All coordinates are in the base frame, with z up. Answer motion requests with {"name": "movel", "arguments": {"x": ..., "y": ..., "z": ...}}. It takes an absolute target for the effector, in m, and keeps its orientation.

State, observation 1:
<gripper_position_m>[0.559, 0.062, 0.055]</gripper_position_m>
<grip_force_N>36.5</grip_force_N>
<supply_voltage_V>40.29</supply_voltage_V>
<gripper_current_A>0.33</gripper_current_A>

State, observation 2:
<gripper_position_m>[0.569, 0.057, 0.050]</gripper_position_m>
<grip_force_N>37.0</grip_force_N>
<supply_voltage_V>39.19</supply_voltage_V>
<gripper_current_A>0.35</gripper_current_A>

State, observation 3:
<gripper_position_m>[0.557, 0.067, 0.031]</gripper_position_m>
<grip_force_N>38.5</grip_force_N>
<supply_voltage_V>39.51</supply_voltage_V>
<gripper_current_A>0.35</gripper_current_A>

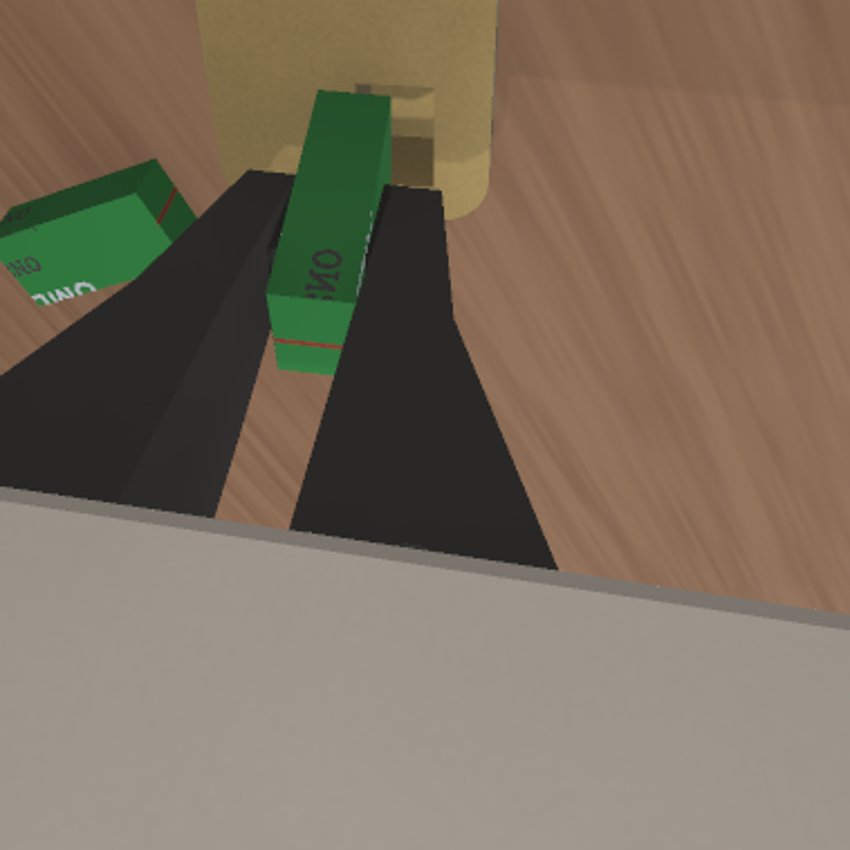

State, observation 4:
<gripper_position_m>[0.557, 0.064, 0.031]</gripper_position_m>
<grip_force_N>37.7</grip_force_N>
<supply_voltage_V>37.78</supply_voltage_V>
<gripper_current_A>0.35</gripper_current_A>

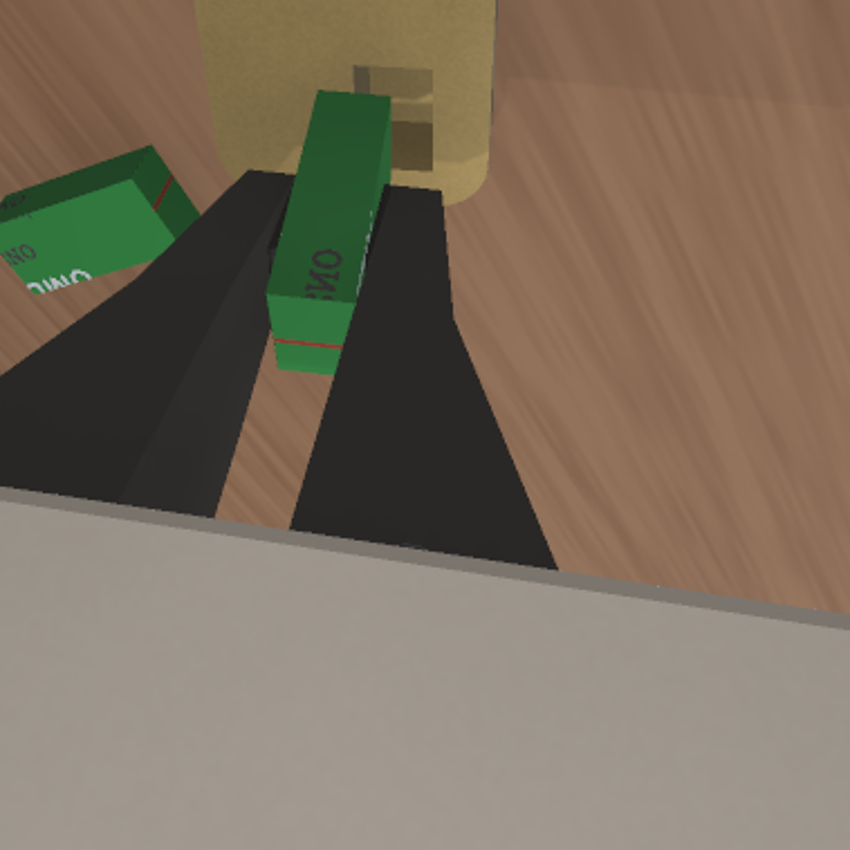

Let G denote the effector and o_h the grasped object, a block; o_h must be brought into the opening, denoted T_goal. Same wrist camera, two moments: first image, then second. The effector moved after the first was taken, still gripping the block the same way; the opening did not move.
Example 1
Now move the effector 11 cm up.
{"name": "movel", "arguments": {"x": 0.557, "y": 0.064, "z": 0.141}}
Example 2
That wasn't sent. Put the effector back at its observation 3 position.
{"name": "movel", "arguments": {"x": 0.557, "y": 0.067, "z": 0.031}}
